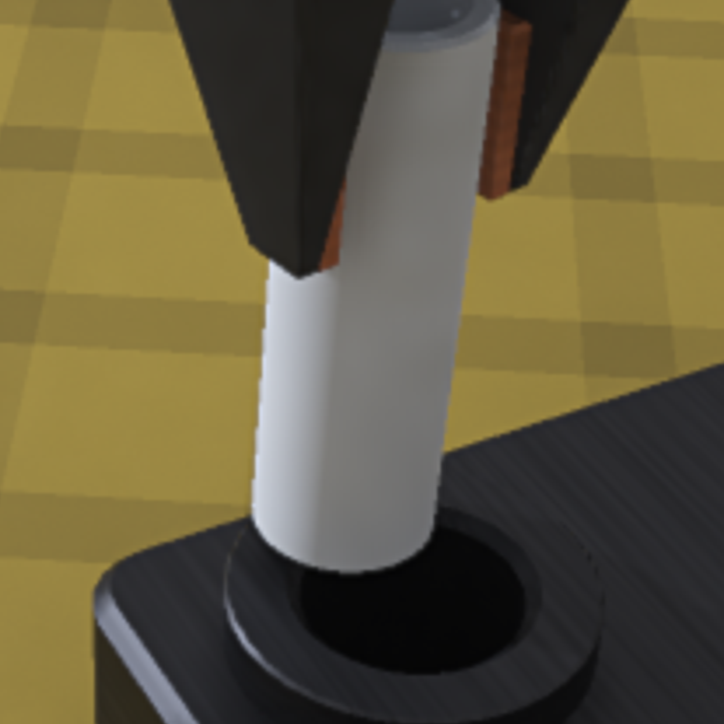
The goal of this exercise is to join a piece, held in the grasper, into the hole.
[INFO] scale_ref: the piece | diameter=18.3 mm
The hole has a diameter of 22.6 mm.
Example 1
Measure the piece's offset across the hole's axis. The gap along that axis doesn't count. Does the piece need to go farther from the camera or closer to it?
Closer to the camera, by 7 mm.
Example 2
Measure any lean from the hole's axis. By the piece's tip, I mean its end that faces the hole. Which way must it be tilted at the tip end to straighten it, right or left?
right
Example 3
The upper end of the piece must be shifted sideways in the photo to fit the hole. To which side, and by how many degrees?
Left, 1.6°
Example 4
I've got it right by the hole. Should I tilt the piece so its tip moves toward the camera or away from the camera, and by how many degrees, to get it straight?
Tip away from the camera, 1.6°
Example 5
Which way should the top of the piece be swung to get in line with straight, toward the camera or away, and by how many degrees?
Toward the camera, 1.6°
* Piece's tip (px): [343, 512]
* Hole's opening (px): [413, 585]
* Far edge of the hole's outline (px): [417, 511]
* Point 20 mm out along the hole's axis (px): [427, 427]
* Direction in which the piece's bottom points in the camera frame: [-0.04, 0.79, 0.62]
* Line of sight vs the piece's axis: 51.1°
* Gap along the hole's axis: 3 mm
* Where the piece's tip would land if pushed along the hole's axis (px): [341, 534]
